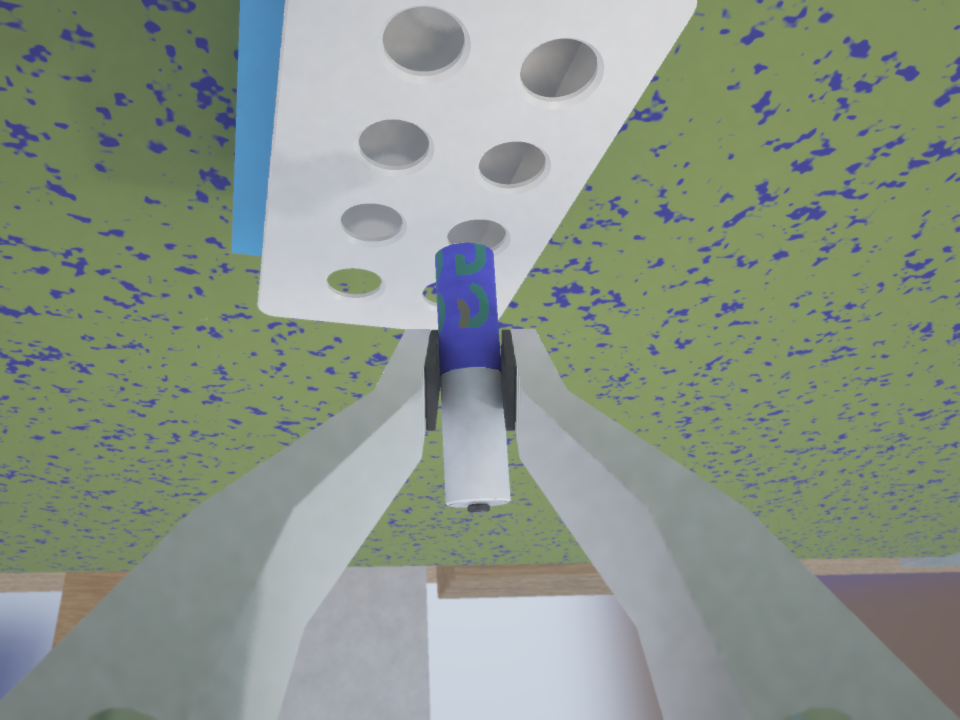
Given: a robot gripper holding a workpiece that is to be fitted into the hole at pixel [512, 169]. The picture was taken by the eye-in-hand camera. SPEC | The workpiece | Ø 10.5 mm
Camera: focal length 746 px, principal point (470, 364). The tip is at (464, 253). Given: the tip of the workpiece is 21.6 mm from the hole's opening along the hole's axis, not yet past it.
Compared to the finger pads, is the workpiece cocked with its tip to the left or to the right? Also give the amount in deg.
left, 3°
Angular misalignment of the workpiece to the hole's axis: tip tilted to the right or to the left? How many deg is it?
right, 1°
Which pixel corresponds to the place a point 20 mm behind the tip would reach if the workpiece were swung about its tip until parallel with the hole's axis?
(470, 352)
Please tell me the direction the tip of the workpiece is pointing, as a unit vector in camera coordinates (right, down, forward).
[-0.05, -0.96, 0.27]
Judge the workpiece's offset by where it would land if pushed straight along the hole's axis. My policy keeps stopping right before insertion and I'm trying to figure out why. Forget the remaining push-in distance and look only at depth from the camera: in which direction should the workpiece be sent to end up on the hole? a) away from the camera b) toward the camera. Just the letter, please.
a
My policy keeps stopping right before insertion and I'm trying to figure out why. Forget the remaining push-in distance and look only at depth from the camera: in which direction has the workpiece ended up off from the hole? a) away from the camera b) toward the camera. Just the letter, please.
b
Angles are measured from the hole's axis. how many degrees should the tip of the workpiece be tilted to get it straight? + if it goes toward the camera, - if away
-12°
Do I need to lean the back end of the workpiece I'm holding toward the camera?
Yes.
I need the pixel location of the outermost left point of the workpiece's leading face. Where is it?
(436, 256)
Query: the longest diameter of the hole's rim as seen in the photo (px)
68 px
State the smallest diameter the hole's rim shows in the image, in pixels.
46 px
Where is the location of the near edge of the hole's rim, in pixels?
(511, 145)
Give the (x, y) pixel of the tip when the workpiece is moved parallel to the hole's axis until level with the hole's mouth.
(458, 161)
